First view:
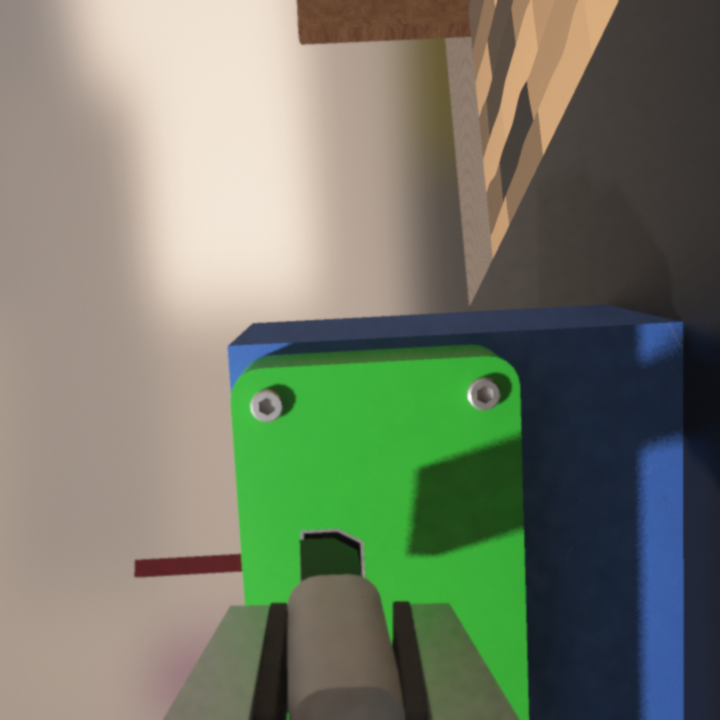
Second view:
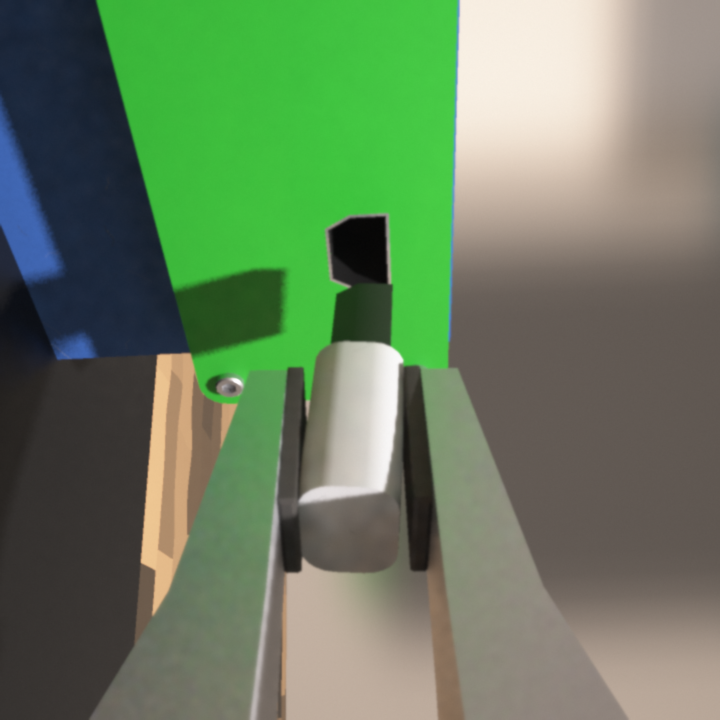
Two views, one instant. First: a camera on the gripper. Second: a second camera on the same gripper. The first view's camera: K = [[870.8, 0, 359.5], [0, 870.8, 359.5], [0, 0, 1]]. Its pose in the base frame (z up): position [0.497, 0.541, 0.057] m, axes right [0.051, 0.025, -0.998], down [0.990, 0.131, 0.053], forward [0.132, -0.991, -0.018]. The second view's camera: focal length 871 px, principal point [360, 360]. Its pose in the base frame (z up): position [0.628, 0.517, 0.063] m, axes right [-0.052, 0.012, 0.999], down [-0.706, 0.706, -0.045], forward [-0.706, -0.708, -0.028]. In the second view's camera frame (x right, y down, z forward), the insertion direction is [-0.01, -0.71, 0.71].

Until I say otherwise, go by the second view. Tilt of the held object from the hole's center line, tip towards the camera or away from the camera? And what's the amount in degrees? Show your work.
Tip at [364, 318]
30 mm back along its center line: [353, 474]
If it were straight, that would be at [368, 486]
The difference has a component of 10.8 px towards the camera
At about 5.11 px/mm, that's 10.8 / 5.11 = 2.1 mm
Its tail end leans asin(2.1 / 30) = 4° that way, so its tip points away from the camera
=> Away, 4°
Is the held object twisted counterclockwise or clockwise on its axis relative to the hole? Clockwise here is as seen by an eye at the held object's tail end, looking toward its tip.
Clockwise
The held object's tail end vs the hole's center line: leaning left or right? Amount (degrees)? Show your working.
Tip at [364, 318]
30 mm back along its center line: [353, 474]
If it were straight, that would be at [368, 486]
The difference has a component of 14.9 px left
At about 8.37 px/mm, that's 14.9 / 8.37 = 1.8 mm
Its tail end leans asin(1.8 / 30) = 3° that way, so its tip points right
=> Left, 3°
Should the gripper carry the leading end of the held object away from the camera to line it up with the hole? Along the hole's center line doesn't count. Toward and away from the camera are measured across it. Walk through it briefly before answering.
The second view: tip at [364, 318], hole at [358, 253]
The first view: tip at [328, 580], hole at [333, 574]
Let g be the gap along the axis, d the offset away from the second view's camera, and s the offset to the right in the second view
s ≈ 0.6 mm
In the second view it looks 9.3 mm out along the axis: 0.62 g + 0.79 d = 9.3
In the first view it looks 0.9 mm out along the axis: 0.36 g - 0.93 d + 0.03 s = 0.9
Solving: g = 10.9 mm, d = 3.3 mm
=> No
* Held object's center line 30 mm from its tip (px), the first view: [342, 707]
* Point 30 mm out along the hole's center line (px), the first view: [332, 668]
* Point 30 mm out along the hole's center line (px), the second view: [361, 400]
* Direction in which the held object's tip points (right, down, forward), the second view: [0.05, -0.65, 0.75]
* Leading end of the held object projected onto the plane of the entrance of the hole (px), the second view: [363, 270]
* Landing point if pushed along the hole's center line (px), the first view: [329, 553]
